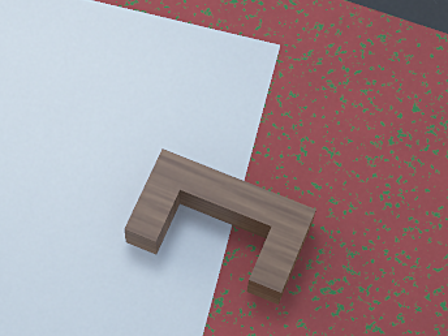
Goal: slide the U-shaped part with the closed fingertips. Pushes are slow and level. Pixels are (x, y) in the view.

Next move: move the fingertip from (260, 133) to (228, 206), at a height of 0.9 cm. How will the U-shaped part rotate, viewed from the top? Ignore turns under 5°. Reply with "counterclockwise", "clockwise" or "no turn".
no turn
